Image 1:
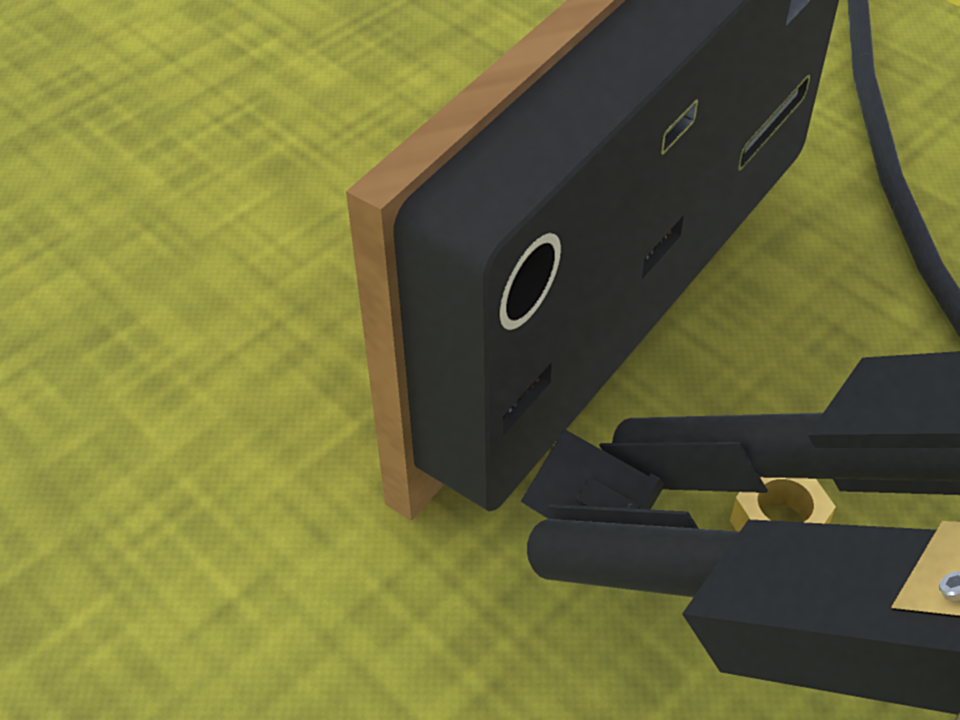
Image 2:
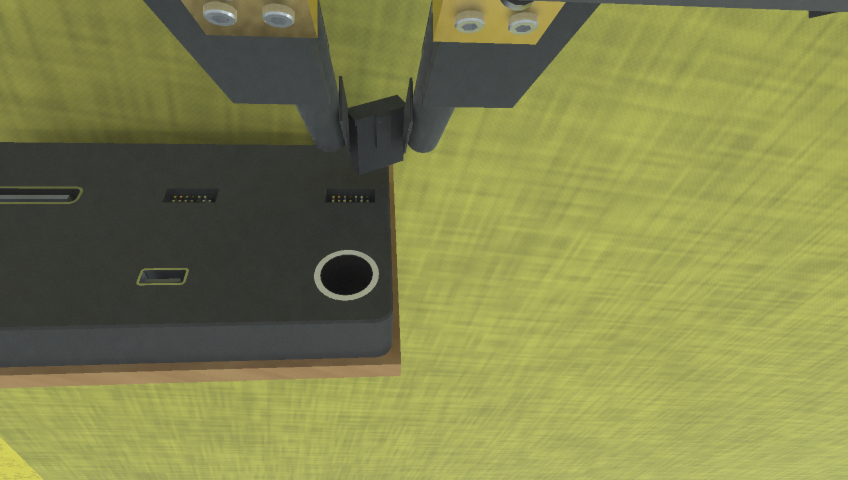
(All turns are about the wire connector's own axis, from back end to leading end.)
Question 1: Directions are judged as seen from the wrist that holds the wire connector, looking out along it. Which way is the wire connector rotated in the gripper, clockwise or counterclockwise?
counterclockwise
